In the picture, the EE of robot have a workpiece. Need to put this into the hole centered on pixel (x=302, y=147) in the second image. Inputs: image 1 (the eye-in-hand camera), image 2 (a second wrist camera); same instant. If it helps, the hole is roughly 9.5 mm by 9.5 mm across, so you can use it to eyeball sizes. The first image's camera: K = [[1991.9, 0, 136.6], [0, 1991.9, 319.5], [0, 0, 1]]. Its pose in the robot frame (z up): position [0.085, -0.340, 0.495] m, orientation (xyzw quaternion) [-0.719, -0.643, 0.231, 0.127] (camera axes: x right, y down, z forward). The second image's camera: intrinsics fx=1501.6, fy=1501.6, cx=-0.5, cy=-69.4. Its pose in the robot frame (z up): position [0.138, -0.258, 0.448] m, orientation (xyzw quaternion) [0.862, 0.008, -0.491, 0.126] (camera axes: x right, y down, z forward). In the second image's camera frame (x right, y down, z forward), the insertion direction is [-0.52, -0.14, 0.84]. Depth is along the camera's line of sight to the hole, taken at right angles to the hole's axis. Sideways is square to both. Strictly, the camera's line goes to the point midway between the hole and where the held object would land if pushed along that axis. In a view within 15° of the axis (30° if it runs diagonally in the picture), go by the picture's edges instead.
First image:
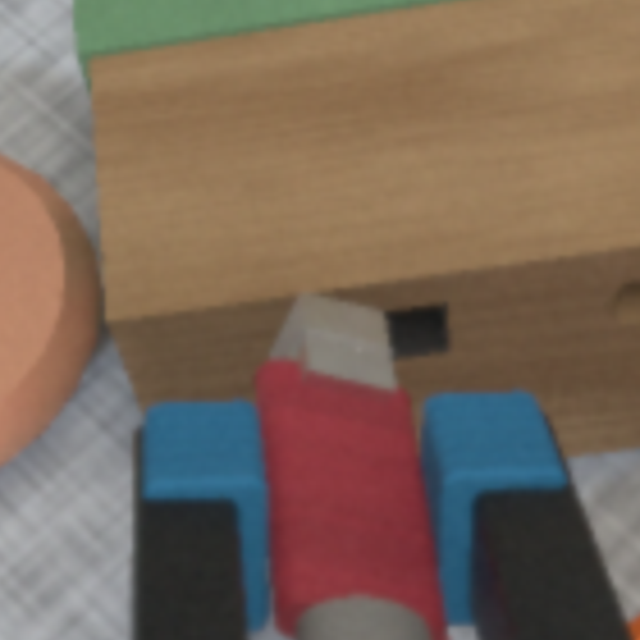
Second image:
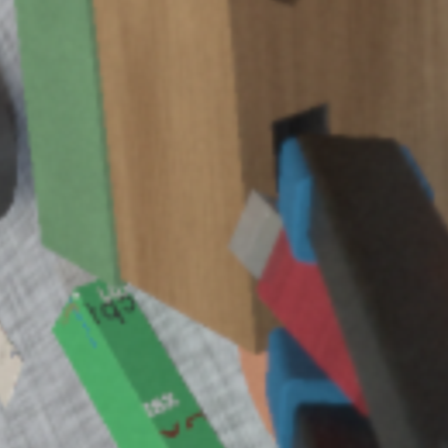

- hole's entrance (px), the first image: (396, 335)
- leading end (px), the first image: (325, 331)
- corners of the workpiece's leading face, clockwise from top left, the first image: (301, 291), (380, 310), (348, 369), (271, 351)
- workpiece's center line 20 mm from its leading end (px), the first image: (344, 484)
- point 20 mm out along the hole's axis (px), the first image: (423, 517)
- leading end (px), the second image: (266, 226)
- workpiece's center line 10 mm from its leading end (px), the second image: (296, 256)
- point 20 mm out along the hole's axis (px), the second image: (410, 188)
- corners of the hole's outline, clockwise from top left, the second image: (273, 124), (325, 105), (329, 169), (278, 189)
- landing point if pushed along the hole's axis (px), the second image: (243, 216)
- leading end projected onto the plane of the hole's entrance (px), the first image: (320, 290)
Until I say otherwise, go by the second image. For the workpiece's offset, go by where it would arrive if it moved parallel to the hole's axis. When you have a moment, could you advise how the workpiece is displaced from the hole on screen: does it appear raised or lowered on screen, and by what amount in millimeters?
Lowered, 11.8 mm
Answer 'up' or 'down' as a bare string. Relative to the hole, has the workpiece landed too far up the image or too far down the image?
down
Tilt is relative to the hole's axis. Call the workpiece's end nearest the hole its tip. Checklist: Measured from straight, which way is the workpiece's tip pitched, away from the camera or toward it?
The tip is pitched 16° away from the camera.
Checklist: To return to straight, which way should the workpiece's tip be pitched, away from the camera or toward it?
The tip should be pitched 16° toward the camera.
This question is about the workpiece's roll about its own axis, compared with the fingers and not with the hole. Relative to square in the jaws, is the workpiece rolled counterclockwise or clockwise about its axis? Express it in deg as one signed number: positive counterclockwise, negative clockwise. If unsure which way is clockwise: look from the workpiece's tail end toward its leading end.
-21
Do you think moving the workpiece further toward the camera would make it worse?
Yes
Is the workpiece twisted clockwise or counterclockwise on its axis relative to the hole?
clockwise
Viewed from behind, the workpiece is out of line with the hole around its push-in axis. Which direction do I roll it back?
Counterclockwise
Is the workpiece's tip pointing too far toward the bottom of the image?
No
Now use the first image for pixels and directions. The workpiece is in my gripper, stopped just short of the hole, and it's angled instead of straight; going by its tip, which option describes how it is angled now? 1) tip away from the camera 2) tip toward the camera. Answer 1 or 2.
1
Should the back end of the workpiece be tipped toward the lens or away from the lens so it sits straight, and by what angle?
Away from the lens, 19°
